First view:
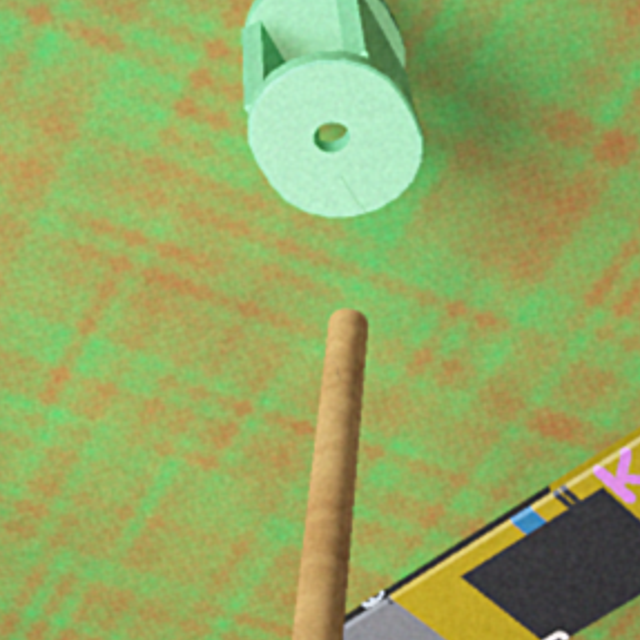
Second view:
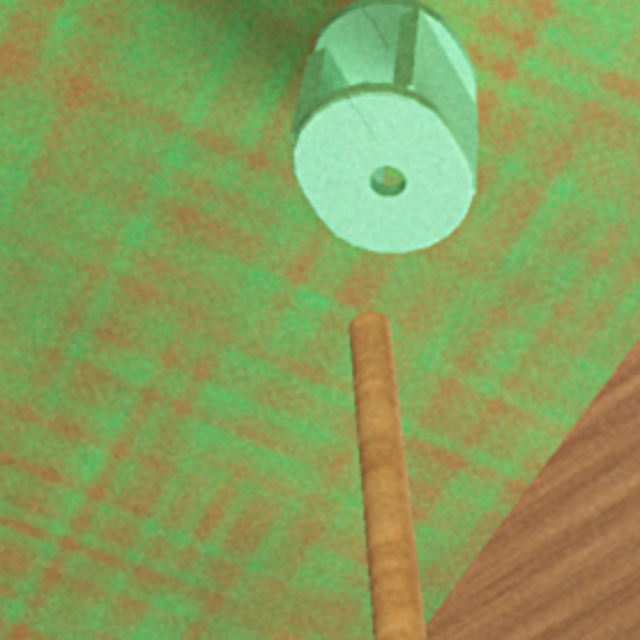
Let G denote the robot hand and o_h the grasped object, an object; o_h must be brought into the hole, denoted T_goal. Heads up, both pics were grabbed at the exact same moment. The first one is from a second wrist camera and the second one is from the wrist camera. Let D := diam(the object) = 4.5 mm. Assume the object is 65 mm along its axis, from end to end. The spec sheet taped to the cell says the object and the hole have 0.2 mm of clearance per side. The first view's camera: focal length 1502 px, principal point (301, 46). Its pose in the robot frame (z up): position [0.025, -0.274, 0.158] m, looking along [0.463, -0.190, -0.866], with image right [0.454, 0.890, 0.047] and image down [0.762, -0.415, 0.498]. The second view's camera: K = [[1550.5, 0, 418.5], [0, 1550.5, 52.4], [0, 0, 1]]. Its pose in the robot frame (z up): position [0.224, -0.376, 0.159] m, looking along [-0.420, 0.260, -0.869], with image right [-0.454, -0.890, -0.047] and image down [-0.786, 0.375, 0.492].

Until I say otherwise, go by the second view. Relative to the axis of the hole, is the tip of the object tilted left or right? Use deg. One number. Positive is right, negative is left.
-8

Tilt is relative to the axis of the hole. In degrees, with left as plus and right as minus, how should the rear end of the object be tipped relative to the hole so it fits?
+8°
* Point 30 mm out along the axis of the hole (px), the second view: (370, 331)
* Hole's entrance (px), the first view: (331, 137)
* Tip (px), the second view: (369, 327)
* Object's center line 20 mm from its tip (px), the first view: (336, 450)
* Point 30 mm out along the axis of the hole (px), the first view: (348, 280)
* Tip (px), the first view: (348, 324)
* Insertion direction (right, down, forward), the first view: [-0.05, -0.50, 0.87]
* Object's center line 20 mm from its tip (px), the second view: (382, 458)
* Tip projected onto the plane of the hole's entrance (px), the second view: (388, 159)
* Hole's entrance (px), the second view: (387, 181)
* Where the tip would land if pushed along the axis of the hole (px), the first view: (329, 159)

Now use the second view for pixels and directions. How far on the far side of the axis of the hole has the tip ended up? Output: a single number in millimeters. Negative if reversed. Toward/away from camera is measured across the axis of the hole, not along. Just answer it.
-3.5

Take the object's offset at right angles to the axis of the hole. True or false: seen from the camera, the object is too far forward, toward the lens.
True
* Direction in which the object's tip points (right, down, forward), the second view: [-0.09, -0.50, 0.86]
